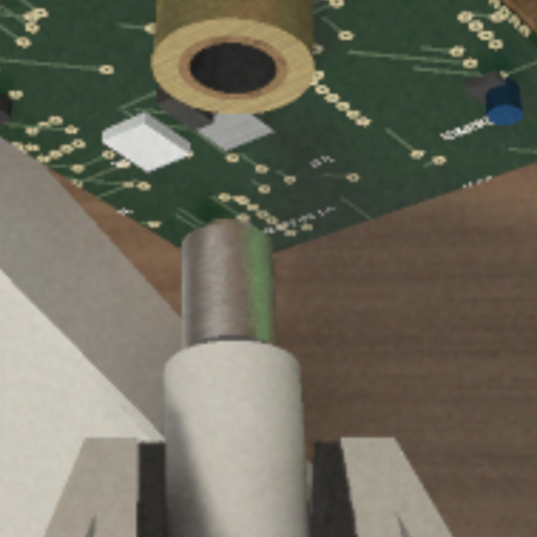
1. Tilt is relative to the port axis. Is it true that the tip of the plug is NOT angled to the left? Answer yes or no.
no
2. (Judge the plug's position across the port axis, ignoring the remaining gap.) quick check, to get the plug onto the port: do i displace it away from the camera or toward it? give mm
toward the camera, 2 mm
